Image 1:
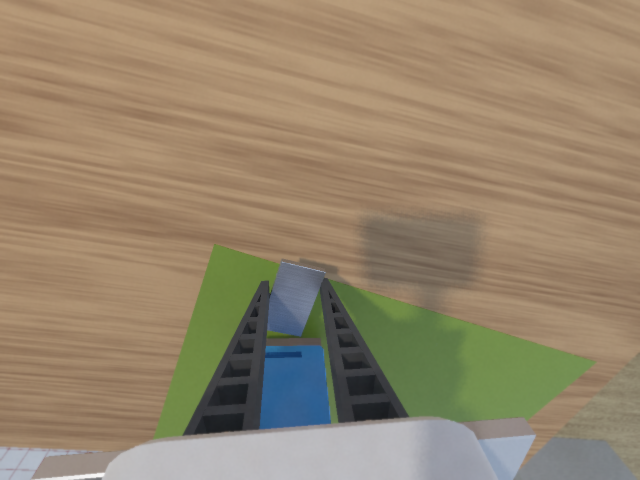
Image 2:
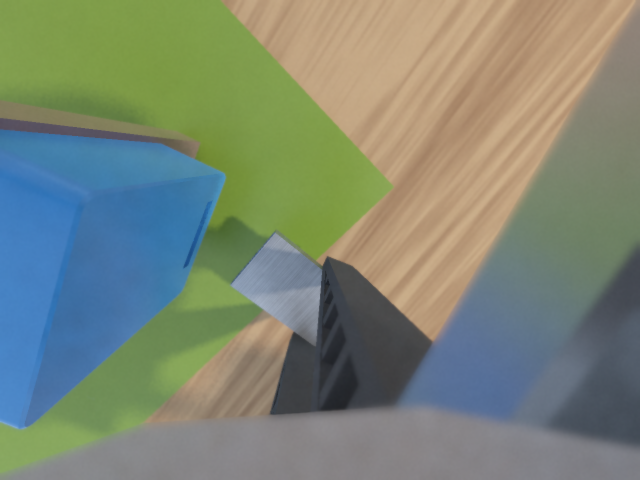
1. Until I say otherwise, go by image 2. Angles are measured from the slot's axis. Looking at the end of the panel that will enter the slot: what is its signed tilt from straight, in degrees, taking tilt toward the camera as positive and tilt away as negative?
10°
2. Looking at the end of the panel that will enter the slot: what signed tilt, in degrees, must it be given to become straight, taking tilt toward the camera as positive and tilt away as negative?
-10°
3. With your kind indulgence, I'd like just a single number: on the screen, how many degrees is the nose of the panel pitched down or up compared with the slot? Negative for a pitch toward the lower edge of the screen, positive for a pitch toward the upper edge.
+13°
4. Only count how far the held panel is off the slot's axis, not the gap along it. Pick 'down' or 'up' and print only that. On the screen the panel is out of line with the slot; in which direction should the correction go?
down
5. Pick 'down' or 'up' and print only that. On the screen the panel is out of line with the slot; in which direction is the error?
up
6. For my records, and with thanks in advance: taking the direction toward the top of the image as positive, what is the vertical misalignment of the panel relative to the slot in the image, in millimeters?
+1 mm
